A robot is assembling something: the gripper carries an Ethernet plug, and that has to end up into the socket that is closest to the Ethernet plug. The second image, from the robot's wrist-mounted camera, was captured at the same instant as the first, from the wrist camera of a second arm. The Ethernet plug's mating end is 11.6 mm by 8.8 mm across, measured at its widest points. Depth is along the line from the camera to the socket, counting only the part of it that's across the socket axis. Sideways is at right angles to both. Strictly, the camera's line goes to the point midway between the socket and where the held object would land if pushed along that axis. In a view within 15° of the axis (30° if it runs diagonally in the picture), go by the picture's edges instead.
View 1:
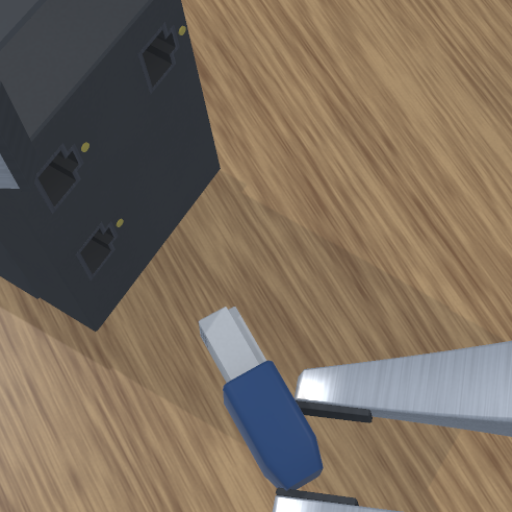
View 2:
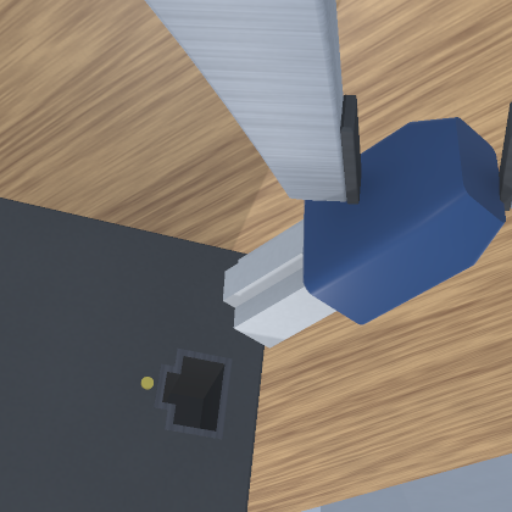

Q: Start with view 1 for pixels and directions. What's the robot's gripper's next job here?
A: Tilt the Ethernet plug's rear end 28° up in the image, pivoting on its tip. Then push it straight in.
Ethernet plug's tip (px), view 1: [212, 320]
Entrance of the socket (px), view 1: [96, 251]
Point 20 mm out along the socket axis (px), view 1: [169, 295]
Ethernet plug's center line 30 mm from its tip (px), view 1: [281, 442]
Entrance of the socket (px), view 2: [199, 393]
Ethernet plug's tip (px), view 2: [252, 304]
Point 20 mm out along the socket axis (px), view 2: [231, 339]
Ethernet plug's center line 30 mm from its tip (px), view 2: [420, 204]
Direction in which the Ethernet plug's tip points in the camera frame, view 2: [-0.76, 0.45, 0.47]
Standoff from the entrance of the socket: 31.4 mm
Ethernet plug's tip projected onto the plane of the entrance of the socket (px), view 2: [199, 393]
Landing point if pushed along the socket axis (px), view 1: [95, 252]
